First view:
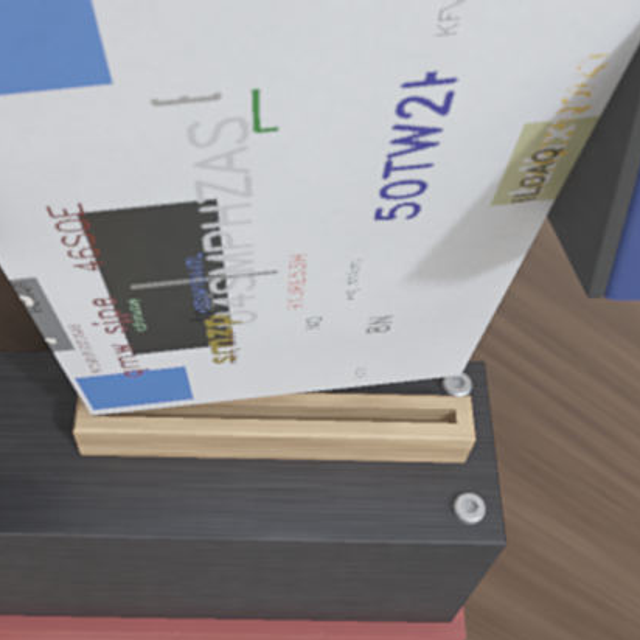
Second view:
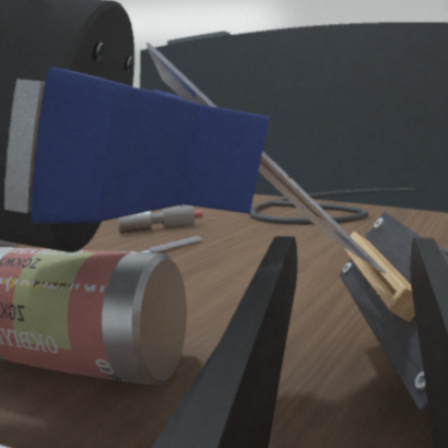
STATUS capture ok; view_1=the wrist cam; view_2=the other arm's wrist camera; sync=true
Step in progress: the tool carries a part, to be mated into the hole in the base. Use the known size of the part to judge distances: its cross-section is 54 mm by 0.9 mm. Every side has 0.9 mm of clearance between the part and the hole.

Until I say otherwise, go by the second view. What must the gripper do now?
Tilt the part's rear end 10.5 degrees down in the image and 3.1 degrees away from the camera, pivoting on its tip. Roll it 7.1 degrees clockwise, as seen from its rear end. Then push it straight in.
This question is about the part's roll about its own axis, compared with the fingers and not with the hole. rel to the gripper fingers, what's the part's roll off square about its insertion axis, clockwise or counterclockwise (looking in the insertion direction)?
counterclockwise
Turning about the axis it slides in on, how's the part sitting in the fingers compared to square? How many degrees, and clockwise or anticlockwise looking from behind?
7.1 degrees anticlockwise
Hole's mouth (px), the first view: (275, 412)
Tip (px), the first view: (276, 392)
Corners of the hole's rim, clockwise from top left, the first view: (93, 401), (456, 408), (457, 423), (91, 416)
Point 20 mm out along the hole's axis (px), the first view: (280, 338)
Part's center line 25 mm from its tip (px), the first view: (277, 319)
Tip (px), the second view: (352, 251)
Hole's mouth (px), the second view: (367, 263)
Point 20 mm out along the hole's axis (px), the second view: (319, 232)
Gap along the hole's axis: 6.8 mm
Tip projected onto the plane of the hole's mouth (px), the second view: (368, 262)
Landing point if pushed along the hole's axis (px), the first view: (275, 415)
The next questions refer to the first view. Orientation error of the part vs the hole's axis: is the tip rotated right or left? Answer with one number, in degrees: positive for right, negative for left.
1.2
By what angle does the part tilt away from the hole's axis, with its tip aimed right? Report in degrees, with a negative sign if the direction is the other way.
1.2
